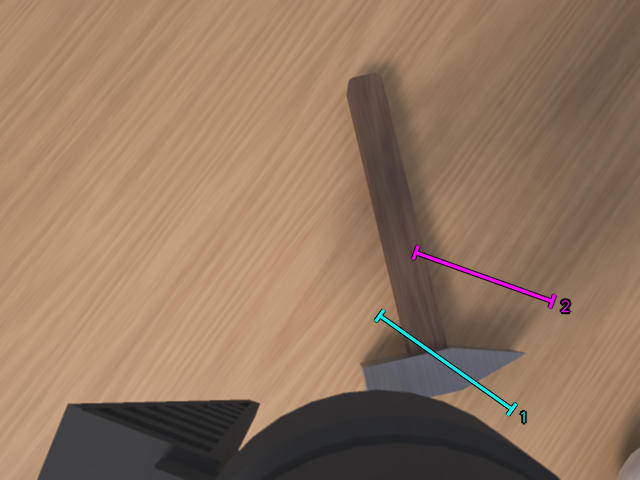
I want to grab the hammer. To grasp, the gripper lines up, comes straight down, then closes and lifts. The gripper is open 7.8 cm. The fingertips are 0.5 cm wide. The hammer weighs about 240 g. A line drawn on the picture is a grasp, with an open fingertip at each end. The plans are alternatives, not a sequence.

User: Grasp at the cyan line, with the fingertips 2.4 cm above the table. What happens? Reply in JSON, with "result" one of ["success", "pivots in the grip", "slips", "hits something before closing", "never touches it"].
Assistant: {"result": "never touches it"}

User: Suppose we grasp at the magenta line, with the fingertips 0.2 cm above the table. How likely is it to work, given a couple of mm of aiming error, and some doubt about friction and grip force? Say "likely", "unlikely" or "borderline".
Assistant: unlikely
